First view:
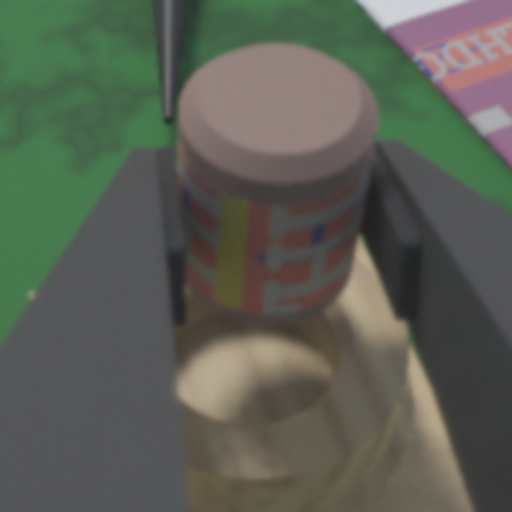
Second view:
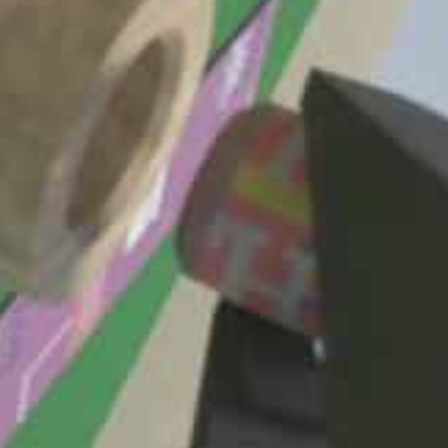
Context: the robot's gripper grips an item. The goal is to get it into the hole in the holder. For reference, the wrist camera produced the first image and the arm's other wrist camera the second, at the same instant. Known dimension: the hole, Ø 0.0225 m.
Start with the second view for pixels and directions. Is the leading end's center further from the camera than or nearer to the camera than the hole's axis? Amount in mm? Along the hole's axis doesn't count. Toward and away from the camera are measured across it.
4.6 mm further
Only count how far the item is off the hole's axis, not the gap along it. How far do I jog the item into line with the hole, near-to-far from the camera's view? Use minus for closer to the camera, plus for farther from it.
-4.6 mm
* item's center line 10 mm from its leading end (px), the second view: (295, 220)
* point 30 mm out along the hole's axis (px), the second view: (390, 263)
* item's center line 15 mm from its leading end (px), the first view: (271, 178)
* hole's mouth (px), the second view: (127, 141)
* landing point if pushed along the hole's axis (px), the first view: (259, 311)
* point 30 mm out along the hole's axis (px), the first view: (262, 167)
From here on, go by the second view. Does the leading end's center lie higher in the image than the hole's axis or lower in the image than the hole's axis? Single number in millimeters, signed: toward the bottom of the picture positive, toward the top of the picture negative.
0.1
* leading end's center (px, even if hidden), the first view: (263, 265)
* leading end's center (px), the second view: (210, 180)
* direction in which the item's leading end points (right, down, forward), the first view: [0.03, 0.66, 0.75]
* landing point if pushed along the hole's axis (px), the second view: (137, 146)
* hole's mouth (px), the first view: (248, 339)
